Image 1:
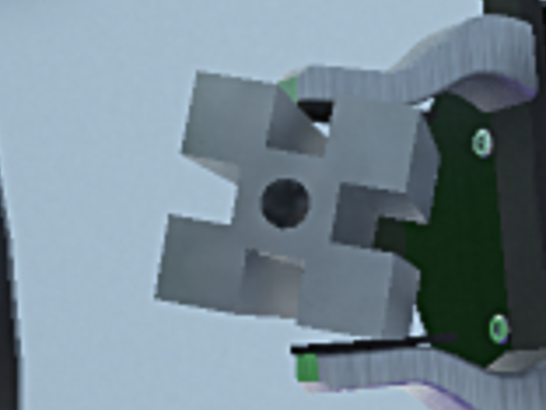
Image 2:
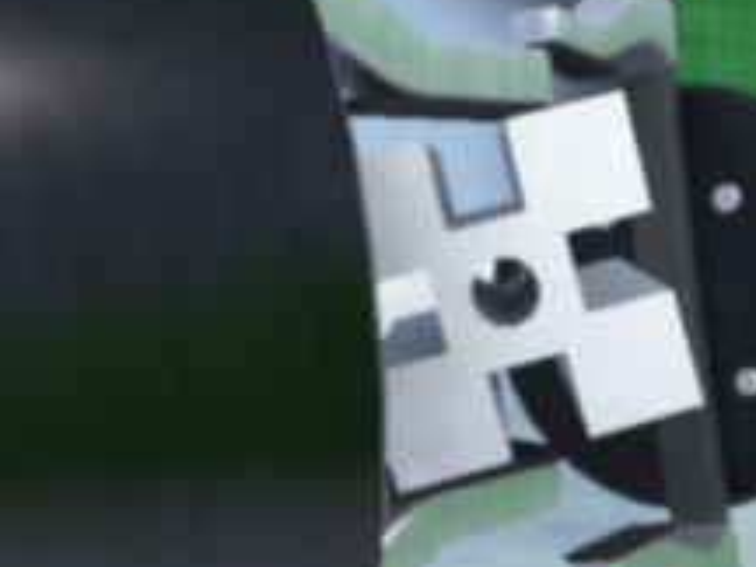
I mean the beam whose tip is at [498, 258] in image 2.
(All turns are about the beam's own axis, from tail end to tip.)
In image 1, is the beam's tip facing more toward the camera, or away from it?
Toward
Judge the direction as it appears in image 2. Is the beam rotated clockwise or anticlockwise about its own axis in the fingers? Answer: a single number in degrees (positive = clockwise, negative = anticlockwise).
-14
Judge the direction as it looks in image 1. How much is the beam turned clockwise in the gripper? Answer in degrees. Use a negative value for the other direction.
+14
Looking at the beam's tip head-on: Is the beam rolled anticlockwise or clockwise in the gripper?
Clockwise
